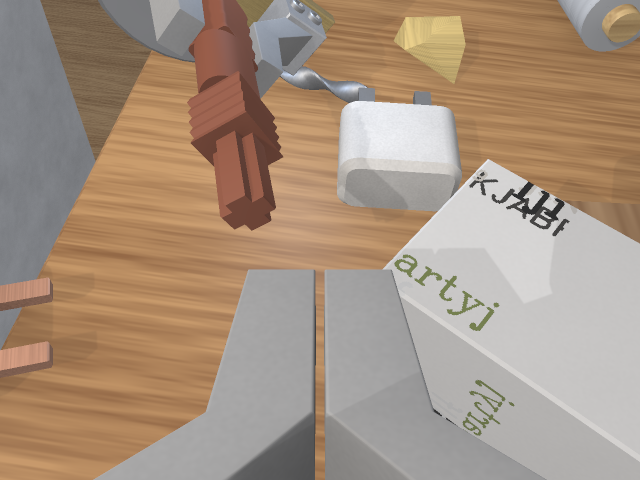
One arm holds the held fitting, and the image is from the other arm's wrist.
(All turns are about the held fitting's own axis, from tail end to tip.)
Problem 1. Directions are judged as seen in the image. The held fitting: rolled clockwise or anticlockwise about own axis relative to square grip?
Clockwise

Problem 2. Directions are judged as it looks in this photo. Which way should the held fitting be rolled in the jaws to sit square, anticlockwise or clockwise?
Anticlockwise
